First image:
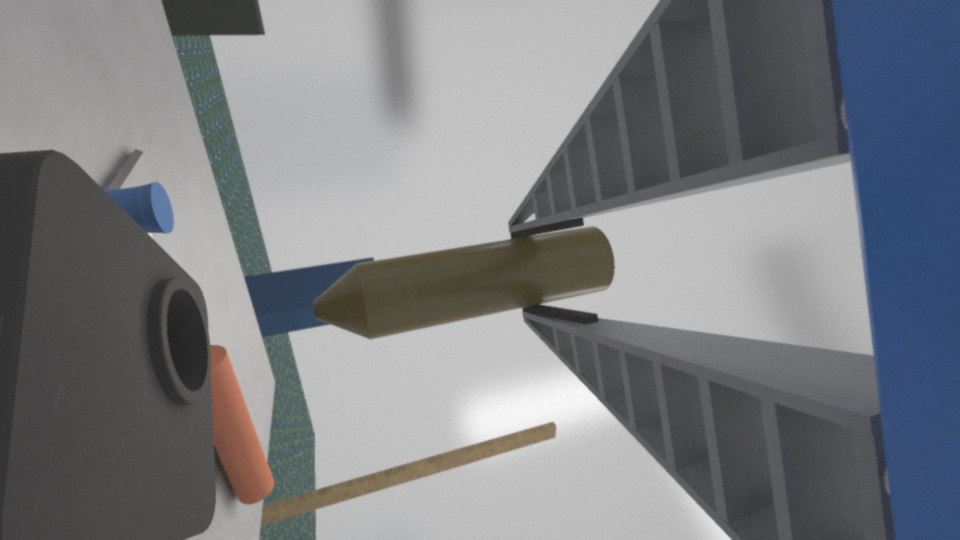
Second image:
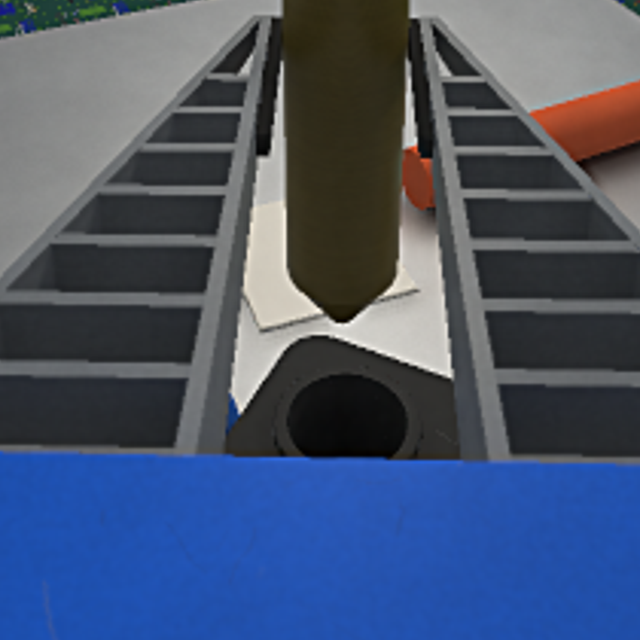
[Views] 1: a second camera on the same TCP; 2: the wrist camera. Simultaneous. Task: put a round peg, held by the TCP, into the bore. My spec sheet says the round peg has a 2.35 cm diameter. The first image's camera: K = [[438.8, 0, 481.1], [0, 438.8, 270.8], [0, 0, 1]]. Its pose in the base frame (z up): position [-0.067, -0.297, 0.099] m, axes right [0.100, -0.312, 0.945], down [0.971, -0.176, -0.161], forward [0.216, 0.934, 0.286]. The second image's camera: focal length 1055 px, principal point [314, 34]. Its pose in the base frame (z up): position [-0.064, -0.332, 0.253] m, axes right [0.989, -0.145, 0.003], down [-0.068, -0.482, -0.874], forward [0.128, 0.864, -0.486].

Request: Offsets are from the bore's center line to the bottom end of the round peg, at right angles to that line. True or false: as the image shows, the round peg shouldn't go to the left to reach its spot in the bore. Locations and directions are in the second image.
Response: True
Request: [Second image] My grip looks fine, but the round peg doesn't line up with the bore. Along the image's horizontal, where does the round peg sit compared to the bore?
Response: To the left of it.
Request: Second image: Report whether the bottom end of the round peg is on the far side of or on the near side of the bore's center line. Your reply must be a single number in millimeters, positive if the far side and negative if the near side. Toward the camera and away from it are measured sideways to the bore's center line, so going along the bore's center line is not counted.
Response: 0.1
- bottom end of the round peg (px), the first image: [314, 310]
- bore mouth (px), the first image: [189, 339]
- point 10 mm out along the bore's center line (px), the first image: [230, 332]
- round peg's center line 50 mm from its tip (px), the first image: [475, 280]
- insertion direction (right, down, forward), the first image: [-0.94, 0.16, -0.29]
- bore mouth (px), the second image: [347, 420]
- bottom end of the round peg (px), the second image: [341, 315]
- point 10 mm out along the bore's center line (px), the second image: [348, 389]
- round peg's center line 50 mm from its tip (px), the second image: [344, 124]
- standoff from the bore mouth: 32.7 mm
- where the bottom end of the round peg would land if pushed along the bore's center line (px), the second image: [339, 419]
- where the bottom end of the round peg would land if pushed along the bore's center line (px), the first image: [188, 332]
